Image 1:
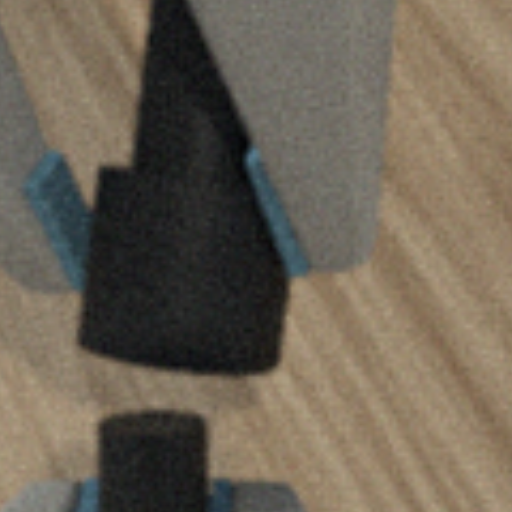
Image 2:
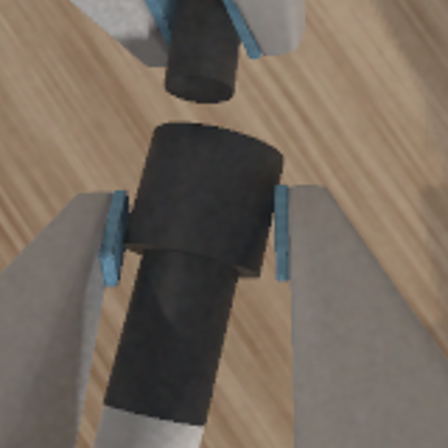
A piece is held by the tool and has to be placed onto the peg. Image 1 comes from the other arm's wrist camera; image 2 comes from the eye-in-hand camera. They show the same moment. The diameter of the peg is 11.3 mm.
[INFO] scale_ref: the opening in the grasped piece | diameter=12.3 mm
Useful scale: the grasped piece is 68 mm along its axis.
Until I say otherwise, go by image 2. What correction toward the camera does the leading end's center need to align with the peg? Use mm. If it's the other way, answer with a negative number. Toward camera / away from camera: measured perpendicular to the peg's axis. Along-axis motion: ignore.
11

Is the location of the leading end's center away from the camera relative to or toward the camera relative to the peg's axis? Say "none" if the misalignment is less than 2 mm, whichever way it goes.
Away

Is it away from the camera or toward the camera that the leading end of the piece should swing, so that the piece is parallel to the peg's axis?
Away

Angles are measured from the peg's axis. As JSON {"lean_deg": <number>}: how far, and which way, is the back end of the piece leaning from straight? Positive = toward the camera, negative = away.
{"lean_deg": -5}

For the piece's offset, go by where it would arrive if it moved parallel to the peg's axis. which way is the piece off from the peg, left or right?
right

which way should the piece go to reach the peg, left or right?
left
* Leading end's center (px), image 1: (178, 354)
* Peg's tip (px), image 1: (152, 422)
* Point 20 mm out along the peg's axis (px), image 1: (150, 226)
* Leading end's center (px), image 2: (219, 144)
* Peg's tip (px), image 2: (198, 89)
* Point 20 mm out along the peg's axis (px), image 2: (181, 213)
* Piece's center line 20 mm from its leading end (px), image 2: (190, 263)
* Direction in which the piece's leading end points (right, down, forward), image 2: [0.20, -0.91, 0.36]
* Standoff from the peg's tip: 5 mm
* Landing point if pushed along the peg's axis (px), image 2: (222, 118)
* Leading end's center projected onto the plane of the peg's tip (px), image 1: (179, 397)

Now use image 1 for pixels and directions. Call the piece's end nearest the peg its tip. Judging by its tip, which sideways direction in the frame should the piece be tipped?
Right

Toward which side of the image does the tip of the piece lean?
Left
